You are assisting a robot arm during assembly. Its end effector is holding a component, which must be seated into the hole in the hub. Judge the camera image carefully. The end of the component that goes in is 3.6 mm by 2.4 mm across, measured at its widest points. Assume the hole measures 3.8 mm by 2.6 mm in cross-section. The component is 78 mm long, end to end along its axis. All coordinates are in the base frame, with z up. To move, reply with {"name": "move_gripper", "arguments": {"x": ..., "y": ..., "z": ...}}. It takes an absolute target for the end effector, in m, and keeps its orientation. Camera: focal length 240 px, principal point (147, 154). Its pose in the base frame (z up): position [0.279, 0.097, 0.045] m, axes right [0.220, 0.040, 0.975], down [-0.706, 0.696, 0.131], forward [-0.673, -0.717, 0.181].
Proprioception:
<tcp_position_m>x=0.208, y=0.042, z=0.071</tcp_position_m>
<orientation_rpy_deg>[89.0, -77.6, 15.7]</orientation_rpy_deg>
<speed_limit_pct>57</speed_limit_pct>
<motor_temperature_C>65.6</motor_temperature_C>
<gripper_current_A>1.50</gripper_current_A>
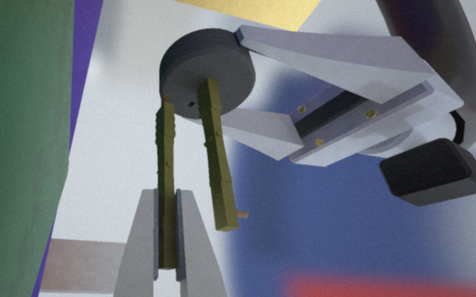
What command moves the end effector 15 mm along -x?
{"name": "move_gripper", "arguments": {"x": 0.193, "y": 0.042, "z": 0.071}}

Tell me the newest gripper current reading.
1.50 A
